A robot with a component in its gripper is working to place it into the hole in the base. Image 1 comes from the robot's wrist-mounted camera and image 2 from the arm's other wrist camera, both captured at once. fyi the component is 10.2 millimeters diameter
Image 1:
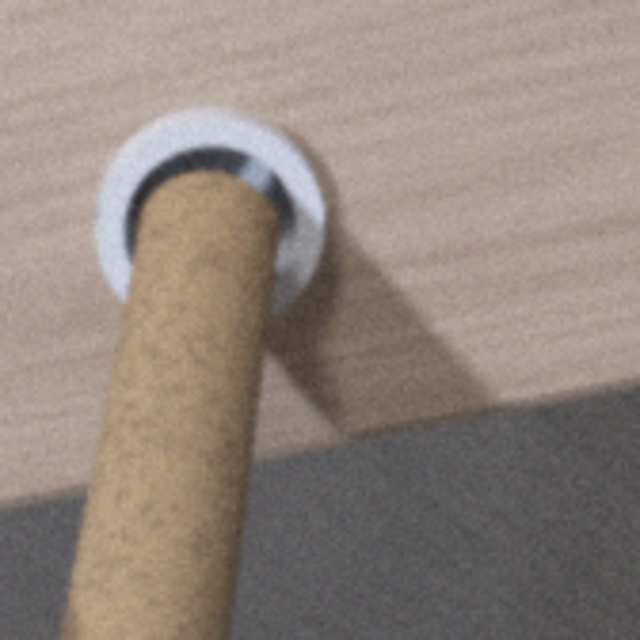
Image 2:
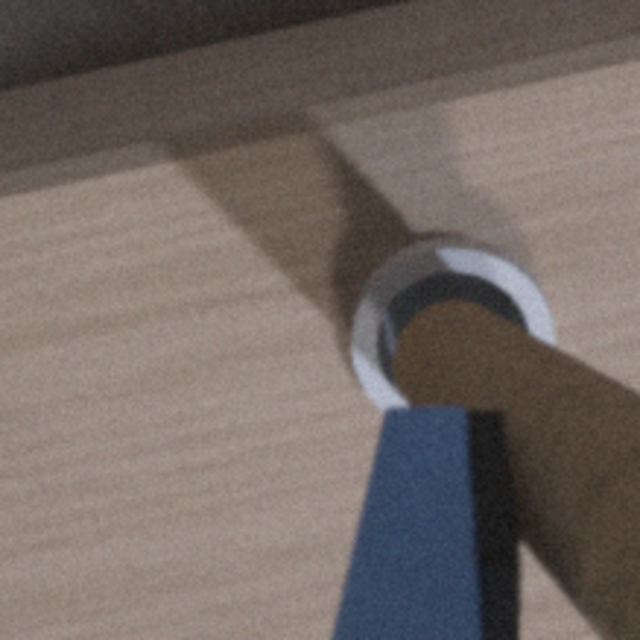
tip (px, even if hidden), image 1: [210, 226]
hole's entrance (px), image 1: [209, 230]
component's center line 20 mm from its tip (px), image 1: [182, 403]
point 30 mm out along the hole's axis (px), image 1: [226, 394]
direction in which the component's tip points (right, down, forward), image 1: [0.14, -0.74, 0.66]
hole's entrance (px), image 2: [453, 344]
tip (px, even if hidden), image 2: [454, 362]
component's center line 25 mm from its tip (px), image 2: [507, 406]
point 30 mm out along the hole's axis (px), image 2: [464, 524]
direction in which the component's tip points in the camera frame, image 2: [-0.09, 0.03, 1.00]
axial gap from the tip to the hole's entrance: 1.6 mm
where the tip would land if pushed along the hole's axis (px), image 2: [453, 354]
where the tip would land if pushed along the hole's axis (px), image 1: [209, 219]
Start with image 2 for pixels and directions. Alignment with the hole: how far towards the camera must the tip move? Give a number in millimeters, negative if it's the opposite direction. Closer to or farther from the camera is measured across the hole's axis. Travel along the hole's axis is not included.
+0.9
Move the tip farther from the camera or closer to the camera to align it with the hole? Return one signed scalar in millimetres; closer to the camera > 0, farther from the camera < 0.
+0.9
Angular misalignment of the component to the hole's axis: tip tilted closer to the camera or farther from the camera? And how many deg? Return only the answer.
16° farther
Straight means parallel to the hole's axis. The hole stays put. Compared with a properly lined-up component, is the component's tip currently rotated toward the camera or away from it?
The tip is rotated 16° away from the camera.
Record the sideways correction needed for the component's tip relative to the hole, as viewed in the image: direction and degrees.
Right, 8°
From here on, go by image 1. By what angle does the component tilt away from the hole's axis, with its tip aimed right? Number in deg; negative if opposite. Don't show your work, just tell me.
+9
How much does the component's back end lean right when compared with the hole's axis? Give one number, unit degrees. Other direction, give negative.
-9
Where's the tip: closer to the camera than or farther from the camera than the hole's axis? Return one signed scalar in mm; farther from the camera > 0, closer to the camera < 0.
-0.9
